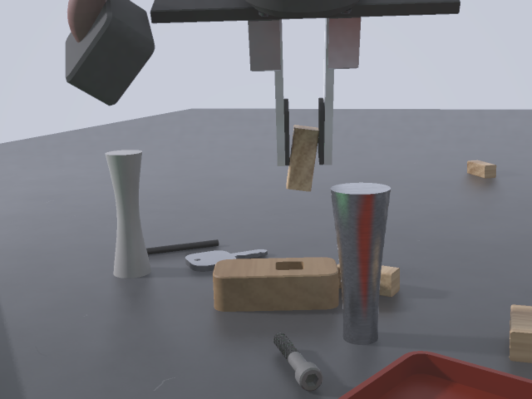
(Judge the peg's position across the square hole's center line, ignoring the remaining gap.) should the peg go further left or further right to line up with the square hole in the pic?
further left

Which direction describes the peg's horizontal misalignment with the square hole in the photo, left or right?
Right

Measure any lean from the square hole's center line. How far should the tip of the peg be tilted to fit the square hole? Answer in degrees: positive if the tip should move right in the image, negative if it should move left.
+9°

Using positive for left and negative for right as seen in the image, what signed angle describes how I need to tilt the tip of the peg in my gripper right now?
-9°

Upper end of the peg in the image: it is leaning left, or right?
right

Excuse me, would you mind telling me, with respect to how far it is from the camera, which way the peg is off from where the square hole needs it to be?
Too far from the camera

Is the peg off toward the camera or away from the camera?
away from the camera
